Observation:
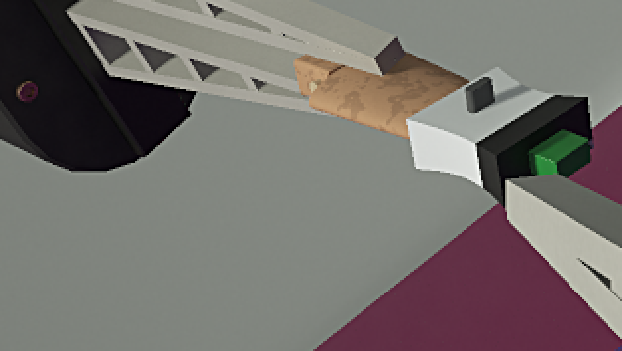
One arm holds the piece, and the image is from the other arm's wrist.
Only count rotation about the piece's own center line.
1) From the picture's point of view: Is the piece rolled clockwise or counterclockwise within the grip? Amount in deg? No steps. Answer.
16° clockwise
